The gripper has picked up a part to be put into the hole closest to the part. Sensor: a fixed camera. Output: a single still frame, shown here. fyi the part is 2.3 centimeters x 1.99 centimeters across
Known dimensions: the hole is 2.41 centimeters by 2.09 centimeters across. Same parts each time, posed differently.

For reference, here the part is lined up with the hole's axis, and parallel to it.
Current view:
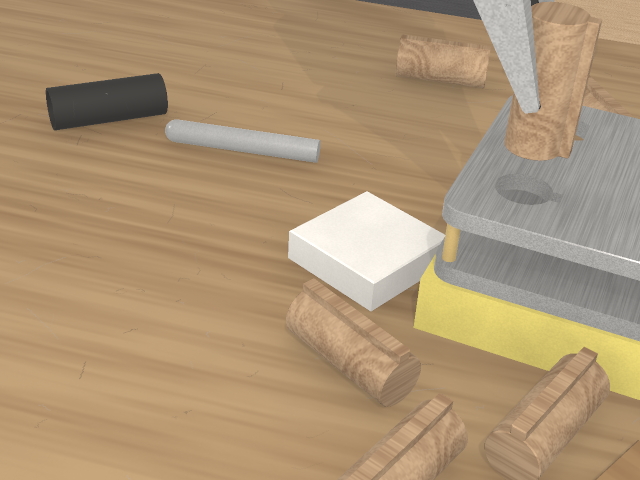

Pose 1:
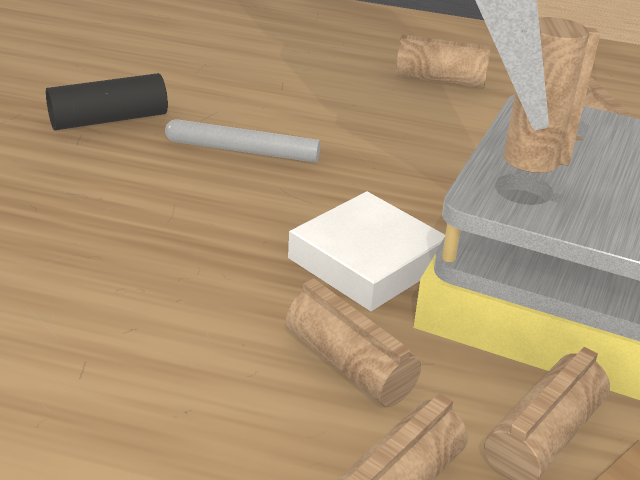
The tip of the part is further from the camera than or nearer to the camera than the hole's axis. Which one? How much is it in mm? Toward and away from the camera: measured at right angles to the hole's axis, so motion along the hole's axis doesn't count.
further, 2.5 mm
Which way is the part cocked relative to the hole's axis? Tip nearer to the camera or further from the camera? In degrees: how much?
nearer, 3 degrees
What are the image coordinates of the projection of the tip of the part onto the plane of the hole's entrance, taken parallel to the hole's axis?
(525, 185)

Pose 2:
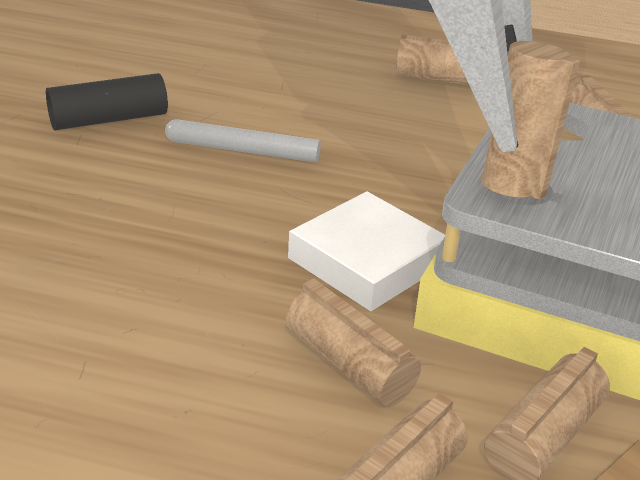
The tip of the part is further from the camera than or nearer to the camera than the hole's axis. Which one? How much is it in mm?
nearer, 8.3 mm
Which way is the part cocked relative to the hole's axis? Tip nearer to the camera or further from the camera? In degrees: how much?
nearer, 7 degrees
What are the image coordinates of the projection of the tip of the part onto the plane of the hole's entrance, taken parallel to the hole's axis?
(506, 197)

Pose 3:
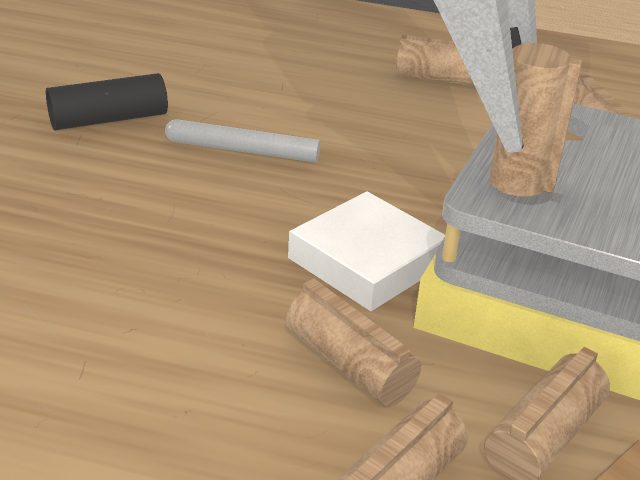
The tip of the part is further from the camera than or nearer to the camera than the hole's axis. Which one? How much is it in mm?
nearer, 1.9 mm
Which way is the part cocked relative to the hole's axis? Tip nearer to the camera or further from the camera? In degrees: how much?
further, 1 degree
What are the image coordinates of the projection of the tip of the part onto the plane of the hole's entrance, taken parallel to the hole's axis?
(515, 190)

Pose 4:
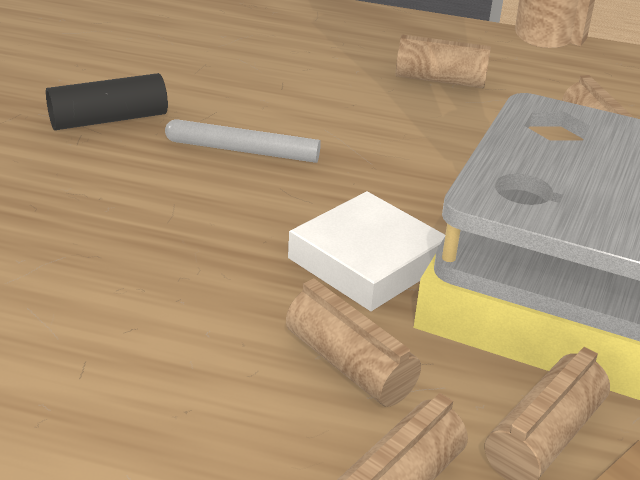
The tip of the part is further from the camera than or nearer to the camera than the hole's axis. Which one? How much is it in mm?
further, 0.7 mm
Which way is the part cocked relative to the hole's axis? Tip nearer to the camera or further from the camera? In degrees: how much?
further, 11 degrees
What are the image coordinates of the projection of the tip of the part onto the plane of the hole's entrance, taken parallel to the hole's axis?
(514, 186)

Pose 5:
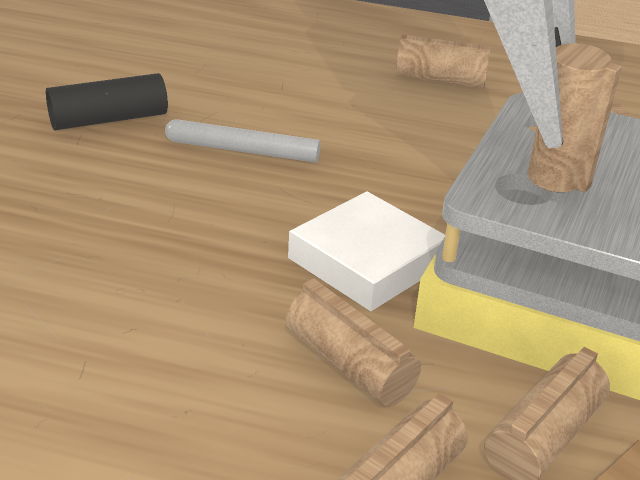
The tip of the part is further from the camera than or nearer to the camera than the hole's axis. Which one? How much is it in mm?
further, 11.2 mm
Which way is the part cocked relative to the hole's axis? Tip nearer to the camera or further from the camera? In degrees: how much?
further, 3 degrees
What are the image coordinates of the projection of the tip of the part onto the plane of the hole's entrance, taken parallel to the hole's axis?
(554, 178)

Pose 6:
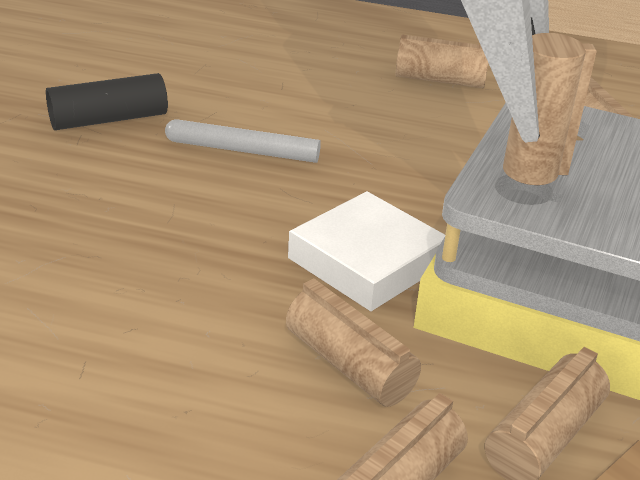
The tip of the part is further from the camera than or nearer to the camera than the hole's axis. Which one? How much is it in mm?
further, 5.3 mm
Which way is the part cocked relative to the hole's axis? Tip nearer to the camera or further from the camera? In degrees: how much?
further, 1 degree
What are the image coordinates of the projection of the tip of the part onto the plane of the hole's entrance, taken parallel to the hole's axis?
(528, 182)
